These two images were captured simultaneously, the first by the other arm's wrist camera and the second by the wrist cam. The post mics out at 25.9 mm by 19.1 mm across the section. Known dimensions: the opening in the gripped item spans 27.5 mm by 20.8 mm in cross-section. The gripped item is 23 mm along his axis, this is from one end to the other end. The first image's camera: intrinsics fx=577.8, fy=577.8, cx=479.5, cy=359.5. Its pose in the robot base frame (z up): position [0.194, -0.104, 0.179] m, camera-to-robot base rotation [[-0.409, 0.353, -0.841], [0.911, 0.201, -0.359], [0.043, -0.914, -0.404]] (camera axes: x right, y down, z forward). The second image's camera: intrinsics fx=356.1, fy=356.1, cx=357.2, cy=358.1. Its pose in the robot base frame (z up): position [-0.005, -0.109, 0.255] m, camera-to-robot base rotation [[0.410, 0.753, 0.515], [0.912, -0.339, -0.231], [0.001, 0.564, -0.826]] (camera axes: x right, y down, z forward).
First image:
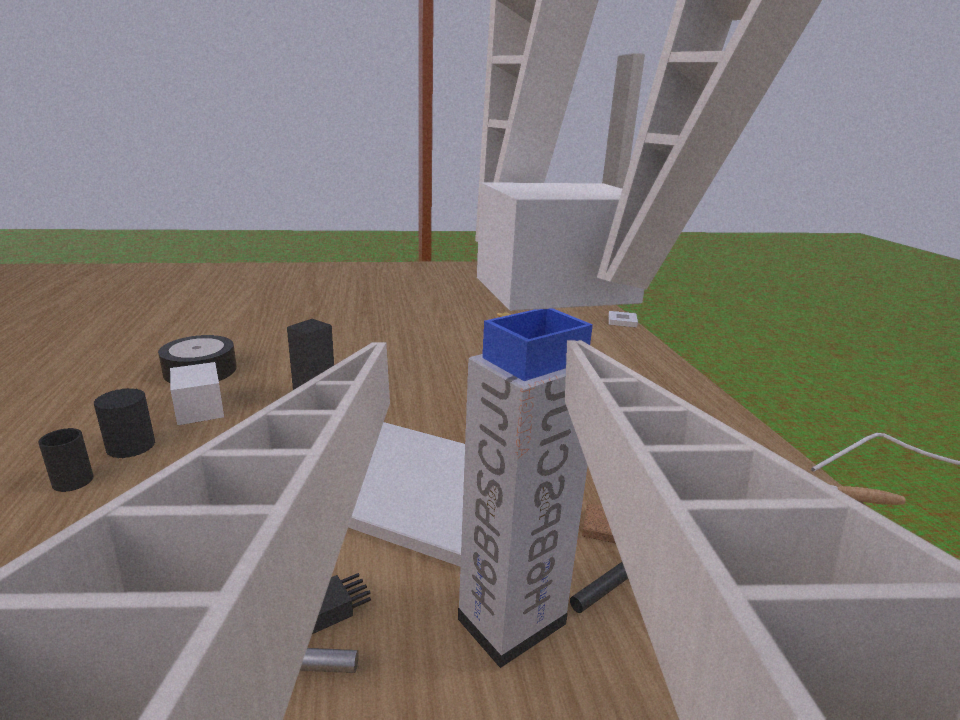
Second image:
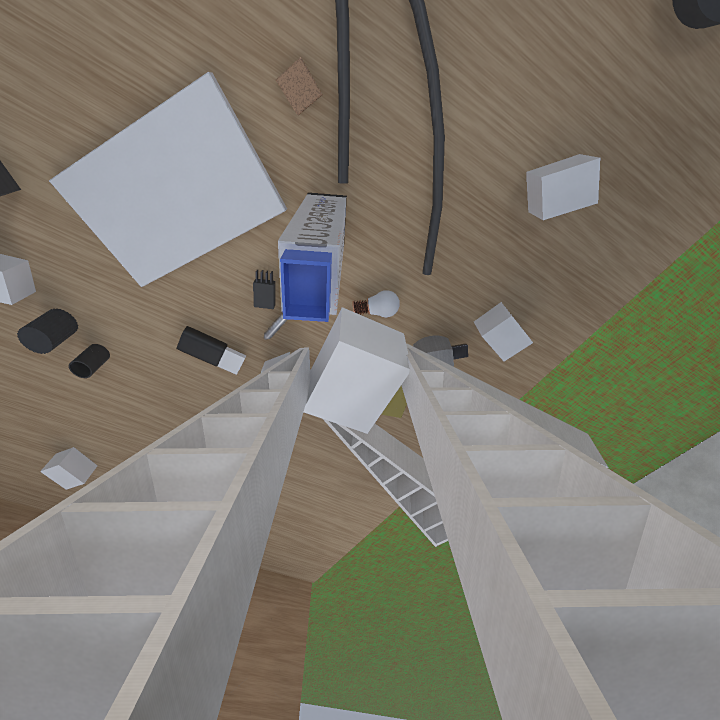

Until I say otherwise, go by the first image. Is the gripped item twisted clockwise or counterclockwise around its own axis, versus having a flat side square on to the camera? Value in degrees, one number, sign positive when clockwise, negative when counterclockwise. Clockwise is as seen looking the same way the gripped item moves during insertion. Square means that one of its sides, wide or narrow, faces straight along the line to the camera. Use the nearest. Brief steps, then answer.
Across its leading end, its midline runs from [491, 293] to [615, 287]
Square to the camera, that would run from [489, 285] to [623, 296]
So it's rolled about 25° counterclockwise
Answer: -25
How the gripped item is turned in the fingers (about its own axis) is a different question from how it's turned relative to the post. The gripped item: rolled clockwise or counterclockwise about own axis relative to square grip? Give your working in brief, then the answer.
Across its leading end, its midline runs from [491, 293] to [615, 287]
Square in the fingers, that would run from [507, 302] to [596, 280]
So it's rolled about 26° clockwise
Answer: clockwise
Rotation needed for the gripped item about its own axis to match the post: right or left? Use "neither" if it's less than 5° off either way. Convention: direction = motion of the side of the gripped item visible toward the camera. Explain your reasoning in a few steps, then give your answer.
Across its leading end, its midline runs from [491, 293] to [615, 287]
Matched to the post, that would run from [503, 301] to [600, 281]
So it's rolled about 21° left
Answer: right
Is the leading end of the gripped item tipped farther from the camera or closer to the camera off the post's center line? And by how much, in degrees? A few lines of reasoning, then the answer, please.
Leading end at [555, 290]
20 mm back along its center line: [563, 205]
If it were straight, that would be at [563, 205]
The difference has a component of 0.0 px farther from the camera
At about 0.68 px/mm, that's 0.0 / 0.68 = 0.0 mm
Its tail end leans asin(0.0 / 20) = 0° that way
Answer: 0°
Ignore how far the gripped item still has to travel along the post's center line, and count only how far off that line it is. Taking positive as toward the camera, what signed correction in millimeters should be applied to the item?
-26.4 mm
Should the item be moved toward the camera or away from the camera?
away from the camera
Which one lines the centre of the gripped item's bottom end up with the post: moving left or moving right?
left
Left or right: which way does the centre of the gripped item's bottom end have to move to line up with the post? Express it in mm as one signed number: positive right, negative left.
-3.6
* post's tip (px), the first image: [538, 322]
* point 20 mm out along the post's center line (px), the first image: [544, 255]
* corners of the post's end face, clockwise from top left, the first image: [484, 320], [548, 306], [592, 324], [527, 341]
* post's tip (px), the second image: [305, 292]
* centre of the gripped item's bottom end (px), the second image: [355, 353]
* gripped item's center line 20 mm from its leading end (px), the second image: [354, 385]
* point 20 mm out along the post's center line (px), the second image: [298, 315]
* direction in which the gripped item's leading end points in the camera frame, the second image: [0.00, -0.56, 0.83]
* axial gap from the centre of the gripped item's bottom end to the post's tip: 18.0 mm
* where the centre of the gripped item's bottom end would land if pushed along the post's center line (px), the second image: [355, 330]
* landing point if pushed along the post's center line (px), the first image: [548, 359]
